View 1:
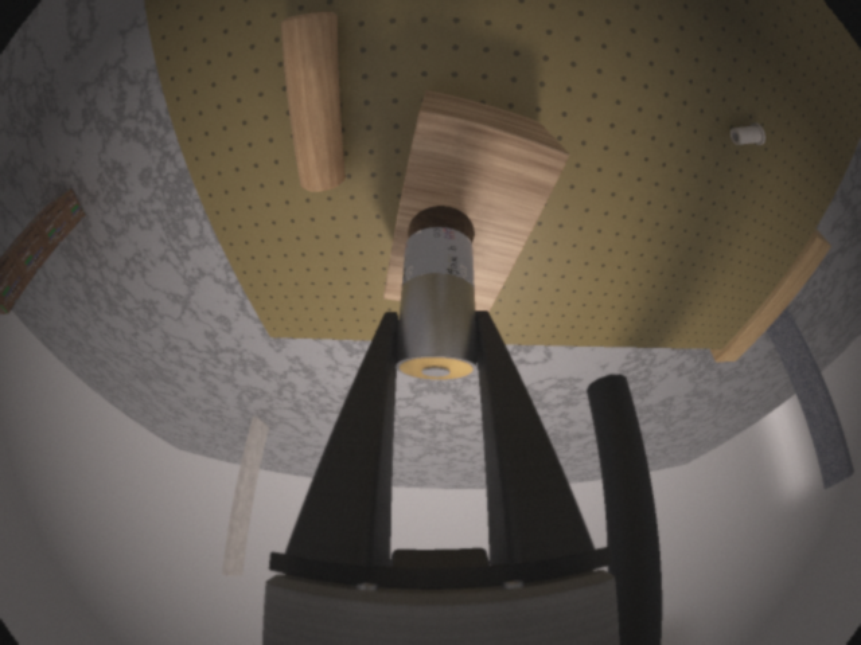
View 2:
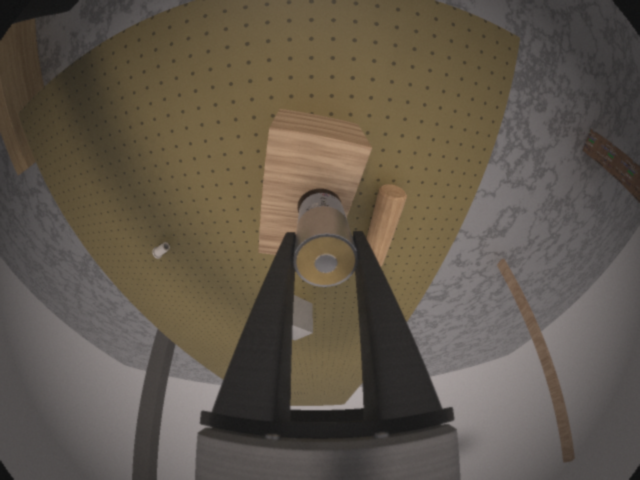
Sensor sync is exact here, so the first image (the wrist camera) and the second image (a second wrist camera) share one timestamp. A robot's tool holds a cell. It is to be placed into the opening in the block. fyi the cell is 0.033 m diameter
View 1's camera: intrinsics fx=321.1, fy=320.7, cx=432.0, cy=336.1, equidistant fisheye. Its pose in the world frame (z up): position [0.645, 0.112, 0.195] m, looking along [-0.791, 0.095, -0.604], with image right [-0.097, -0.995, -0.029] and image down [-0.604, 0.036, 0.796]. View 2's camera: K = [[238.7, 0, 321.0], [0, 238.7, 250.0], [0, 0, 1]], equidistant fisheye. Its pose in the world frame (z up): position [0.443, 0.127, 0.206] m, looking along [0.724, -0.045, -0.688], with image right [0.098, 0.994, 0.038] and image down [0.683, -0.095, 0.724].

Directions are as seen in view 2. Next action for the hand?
Swing the cell's rear end 14 degrees farther from the camera, pivoting on its tip. Shift the cell 0.0010 m left and 0.0015 m farther from the camera. Then slide it straight in.
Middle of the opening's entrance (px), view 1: (441, 234)
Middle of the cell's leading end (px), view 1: (438, 249)
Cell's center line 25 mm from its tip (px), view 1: (437, 292)
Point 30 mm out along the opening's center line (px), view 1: (440, 272)
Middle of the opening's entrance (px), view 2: (319, 207)
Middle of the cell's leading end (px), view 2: (321, 214)
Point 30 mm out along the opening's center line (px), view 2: (321, 233)
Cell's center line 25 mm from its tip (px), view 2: (322, 229)
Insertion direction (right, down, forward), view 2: [-0.04, -0.72, 0.69]
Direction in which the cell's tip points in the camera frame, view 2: [-0.04, -0.53, 0.85]
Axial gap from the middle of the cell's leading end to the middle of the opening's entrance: 0.0106 m
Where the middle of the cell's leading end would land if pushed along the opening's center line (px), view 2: (320, 205)
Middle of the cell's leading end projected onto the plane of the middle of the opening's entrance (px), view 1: (439, 236)
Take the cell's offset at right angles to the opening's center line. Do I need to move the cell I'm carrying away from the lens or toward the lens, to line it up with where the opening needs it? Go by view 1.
I need to move it toward the lens.
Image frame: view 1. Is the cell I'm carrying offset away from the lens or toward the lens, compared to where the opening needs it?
It's offset away from the lens.
